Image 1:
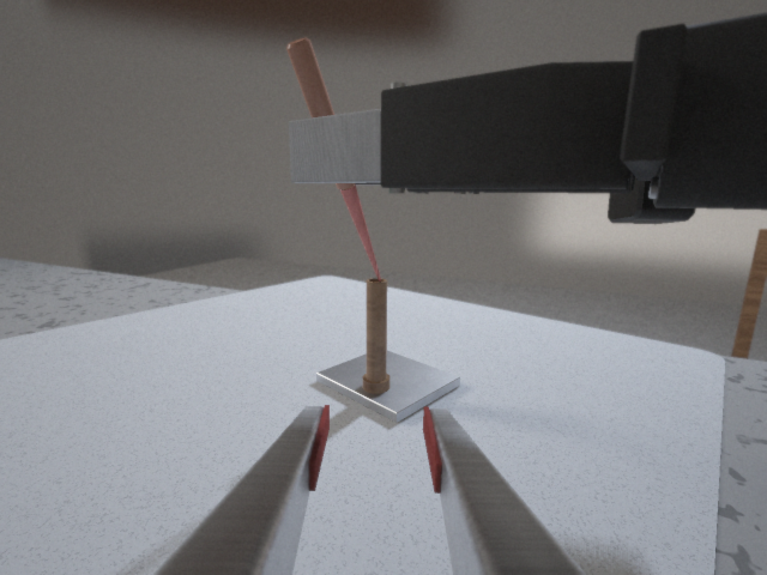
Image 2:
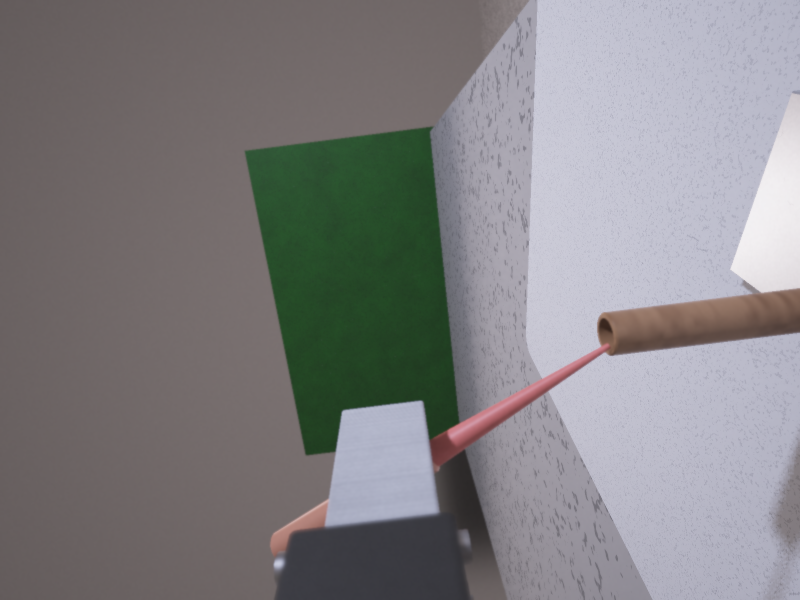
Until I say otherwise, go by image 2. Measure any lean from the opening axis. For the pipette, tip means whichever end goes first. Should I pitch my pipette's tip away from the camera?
Yes.
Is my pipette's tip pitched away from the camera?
No.
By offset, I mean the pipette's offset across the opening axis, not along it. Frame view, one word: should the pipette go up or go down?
up
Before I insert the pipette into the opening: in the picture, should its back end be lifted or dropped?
Lifted
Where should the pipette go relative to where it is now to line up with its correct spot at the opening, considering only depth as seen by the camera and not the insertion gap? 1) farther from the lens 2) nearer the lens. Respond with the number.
1
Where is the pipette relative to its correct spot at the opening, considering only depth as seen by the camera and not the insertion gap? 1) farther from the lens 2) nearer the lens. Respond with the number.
2
